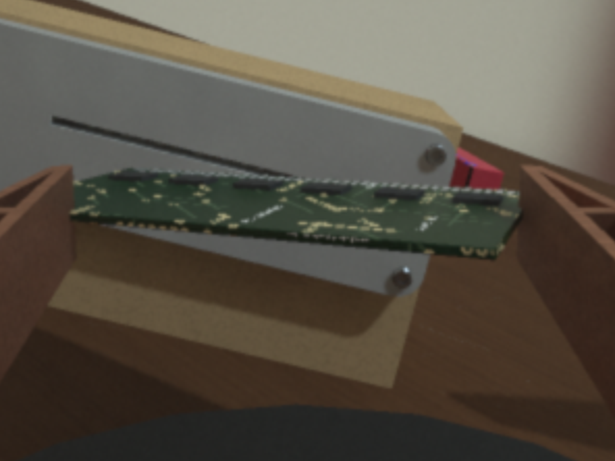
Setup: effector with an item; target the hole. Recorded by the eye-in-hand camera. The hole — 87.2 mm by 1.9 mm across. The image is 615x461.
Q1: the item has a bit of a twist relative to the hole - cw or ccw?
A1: ccw
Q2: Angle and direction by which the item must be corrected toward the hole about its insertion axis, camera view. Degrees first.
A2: 15° clockwise
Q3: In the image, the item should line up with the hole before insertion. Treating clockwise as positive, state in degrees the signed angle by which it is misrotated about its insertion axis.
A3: -15°
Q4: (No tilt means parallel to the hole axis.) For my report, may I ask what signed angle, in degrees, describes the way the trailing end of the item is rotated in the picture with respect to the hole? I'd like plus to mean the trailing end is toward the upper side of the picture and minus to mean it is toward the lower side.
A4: +5°
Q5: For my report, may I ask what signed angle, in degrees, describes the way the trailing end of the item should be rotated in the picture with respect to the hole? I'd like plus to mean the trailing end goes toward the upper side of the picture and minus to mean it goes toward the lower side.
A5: -5°
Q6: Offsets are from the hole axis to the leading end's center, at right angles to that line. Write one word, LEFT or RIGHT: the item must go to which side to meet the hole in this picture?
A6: LEFT
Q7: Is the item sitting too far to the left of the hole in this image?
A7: No
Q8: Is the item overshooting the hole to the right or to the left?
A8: right
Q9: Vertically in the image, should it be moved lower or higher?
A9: Lower
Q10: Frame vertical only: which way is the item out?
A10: Toward the top
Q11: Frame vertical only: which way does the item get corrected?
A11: Toward the bottom
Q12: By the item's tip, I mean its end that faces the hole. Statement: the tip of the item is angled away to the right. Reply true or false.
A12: true
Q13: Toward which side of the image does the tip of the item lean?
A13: Right
